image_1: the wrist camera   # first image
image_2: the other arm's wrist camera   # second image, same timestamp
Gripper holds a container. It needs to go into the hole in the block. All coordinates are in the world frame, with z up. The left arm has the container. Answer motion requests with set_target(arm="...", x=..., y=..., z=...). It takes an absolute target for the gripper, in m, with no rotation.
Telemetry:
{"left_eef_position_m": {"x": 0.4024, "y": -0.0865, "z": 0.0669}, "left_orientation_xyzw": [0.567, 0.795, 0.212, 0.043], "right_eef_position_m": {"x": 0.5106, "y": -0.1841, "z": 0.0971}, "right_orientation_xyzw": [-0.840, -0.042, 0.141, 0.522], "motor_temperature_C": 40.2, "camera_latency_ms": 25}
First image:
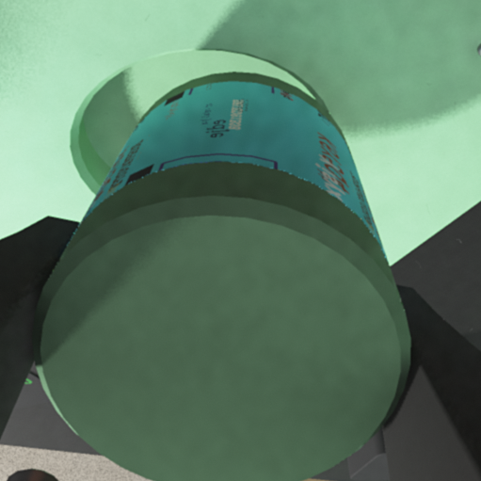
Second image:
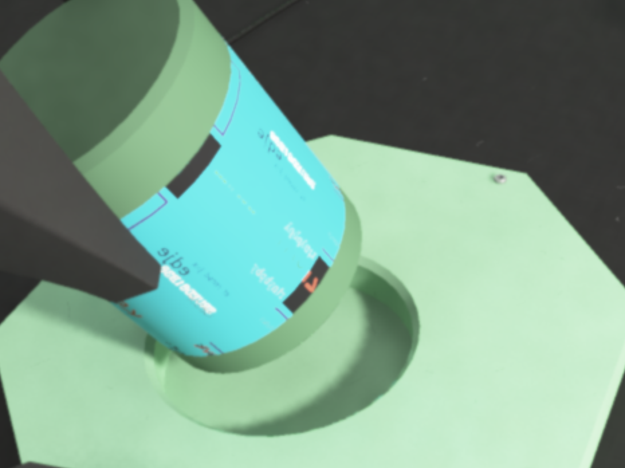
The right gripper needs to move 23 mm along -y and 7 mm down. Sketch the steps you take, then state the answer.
Now at {"x": 0.5106, "y": -0.1841, "z": 0.0971}
Move by {"x": 0.0000, "y": -0.0230, "z": -0.0070}
x: 0.5106 + 0.0000 = 0.5106
y: -0.1841 - 0.0230 = -0.2071
z: 0.0971 - 0.0070 = 0.0901
Answer: set_target(arm="right", x=0.5106, y=-0.2071, z=0.0901)
